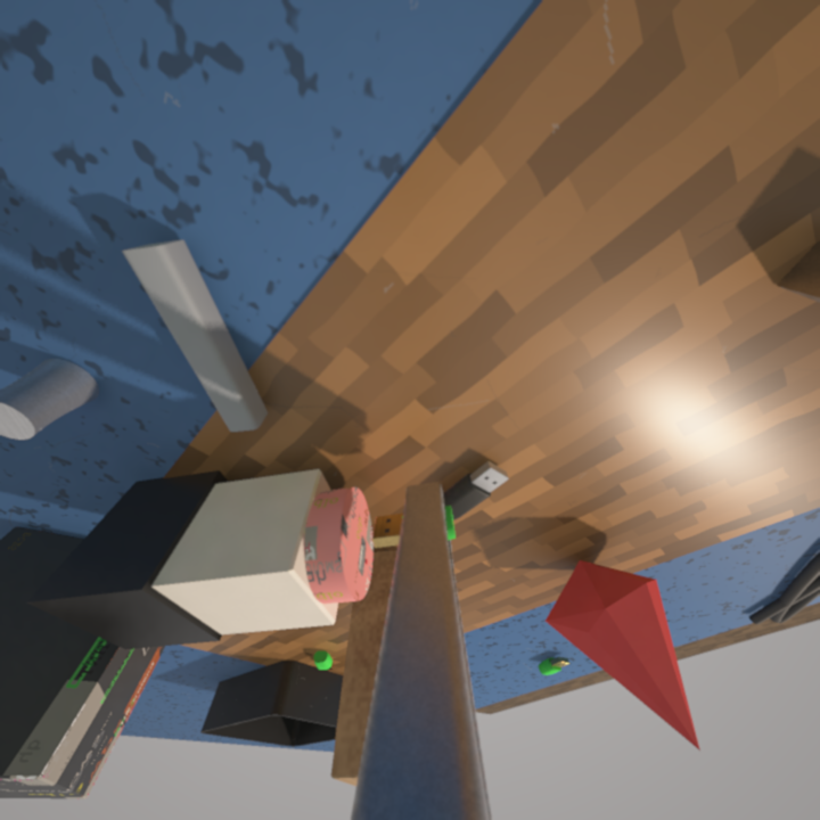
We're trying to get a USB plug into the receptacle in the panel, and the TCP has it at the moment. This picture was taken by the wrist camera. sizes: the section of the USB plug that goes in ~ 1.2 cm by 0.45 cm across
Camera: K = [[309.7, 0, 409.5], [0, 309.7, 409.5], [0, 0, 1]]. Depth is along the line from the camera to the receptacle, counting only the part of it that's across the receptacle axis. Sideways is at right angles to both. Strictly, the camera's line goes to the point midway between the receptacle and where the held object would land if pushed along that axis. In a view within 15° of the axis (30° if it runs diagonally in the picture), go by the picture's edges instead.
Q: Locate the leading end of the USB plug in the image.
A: (375, 531)
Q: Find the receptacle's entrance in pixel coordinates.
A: (362, 555)
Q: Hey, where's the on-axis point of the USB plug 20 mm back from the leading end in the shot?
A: (425, 525)
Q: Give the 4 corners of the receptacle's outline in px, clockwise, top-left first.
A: (362, 537), (365, 544), (362, 573), (358, 567)
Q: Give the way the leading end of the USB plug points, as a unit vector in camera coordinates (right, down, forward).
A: [-0.98, 0.17, 0.11]
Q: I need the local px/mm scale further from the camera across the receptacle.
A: 0.7
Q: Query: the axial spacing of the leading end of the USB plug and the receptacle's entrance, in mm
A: 9.1
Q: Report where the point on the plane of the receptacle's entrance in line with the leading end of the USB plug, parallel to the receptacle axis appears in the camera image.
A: (352, 534)
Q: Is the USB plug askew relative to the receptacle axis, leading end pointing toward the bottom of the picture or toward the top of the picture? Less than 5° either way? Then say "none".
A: none
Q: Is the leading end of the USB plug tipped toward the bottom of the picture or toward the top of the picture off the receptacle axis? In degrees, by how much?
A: 0°
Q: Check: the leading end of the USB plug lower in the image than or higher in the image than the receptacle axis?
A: Higher
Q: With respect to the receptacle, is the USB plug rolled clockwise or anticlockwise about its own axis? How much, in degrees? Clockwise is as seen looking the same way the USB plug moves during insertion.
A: 13° clockwise
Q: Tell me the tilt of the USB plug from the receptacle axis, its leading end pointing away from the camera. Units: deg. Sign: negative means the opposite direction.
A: +1
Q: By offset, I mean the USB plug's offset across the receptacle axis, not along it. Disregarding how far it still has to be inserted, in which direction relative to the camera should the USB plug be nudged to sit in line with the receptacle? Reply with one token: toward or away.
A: away
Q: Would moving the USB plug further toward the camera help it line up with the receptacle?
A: No
